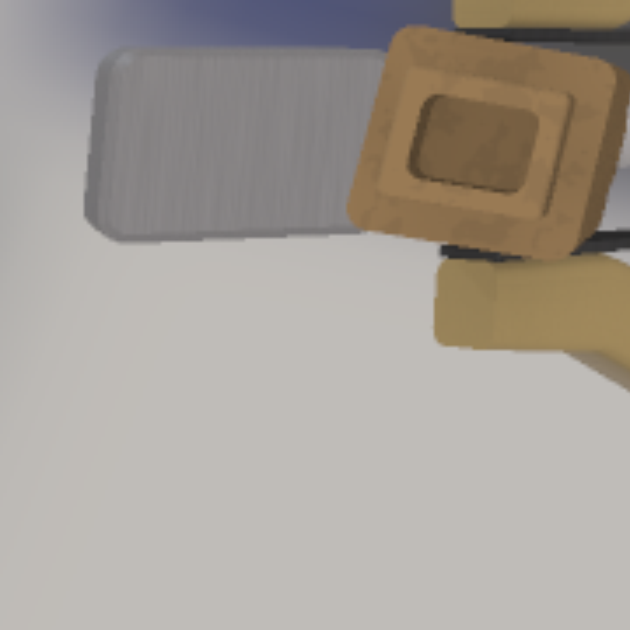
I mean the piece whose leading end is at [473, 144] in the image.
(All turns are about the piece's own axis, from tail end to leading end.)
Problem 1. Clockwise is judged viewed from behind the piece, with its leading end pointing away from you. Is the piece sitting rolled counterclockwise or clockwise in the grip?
Counterclockwise
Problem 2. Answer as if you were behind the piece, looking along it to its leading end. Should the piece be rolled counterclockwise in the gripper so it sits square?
No
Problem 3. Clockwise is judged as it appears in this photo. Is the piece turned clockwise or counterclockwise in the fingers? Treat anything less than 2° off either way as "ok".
Clockwise
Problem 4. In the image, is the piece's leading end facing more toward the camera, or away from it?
Toward
